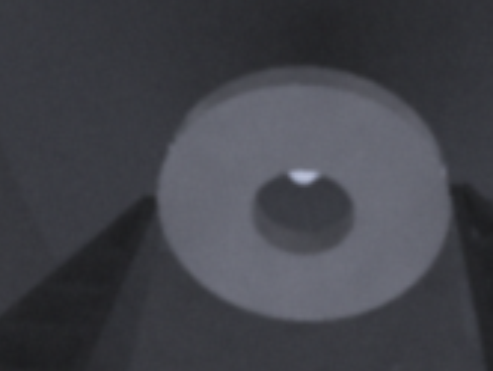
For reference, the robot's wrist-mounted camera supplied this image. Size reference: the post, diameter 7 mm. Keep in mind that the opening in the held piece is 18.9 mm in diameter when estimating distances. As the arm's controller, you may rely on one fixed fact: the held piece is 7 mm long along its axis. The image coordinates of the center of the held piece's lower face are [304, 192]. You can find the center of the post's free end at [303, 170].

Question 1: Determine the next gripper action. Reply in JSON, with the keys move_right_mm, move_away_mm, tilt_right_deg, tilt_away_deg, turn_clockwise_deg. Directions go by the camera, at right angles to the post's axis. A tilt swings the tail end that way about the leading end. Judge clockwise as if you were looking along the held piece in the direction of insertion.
{"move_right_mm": -0.6, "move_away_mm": -3.6, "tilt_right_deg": 0, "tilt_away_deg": 0, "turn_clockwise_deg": 0}
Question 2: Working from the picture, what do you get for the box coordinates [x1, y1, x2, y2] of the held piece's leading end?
[165, 66, 445, 296]
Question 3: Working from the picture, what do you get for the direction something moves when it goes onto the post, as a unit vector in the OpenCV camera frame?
[0.02, -0.35, 0.94]
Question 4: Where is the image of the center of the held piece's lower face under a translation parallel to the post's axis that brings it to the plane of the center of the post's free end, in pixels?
[305, 186]
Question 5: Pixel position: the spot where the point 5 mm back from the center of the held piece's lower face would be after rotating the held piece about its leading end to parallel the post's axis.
[303, 207]
